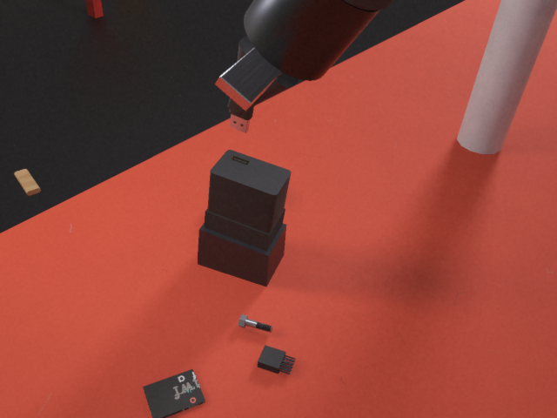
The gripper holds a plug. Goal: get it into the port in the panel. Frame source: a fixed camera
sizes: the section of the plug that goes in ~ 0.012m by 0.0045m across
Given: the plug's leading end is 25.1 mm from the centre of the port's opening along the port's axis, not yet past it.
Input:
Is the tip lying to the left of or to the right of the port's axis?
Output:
Left
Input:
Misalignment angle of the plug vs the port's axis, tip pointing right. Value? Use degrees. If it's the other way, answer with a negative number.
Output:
-1
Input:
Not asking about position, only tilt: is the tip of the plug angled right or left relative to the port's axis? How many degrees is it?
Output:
Left, 1 deg
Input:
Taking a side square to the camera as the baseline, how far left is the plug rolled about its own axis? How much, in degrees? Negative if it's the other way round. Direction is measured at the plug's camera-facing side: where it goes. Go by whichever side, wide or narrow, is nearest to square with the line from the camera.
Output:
+22
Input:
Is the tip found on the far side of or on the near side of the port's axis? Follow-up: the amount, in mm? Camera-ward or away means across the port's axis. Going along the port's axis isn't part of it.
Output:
Far side, 1.1 mm
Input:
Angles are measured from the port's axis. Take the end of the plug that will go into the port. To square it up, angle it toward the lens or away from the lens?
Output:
Toward the lens
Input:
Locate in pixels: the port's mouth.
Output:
(240, 160)
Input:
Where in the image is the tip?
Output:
(239, 128)
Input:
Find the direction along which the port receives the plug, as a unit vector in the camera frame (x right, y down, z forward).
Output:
[-0.14, 0.74, 0.66]
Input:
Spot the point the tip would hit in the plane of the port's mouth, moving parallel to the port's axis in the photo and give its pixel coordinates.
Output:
(235, 158)
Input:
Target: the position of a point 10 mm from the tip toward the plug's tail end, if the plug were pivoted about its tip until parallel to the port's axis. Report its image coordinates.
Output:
(240, 115)
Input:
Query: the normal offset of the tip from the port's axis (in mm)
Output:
3.2 mm
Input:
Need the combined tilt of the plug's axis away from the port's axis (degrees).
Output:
8 deg
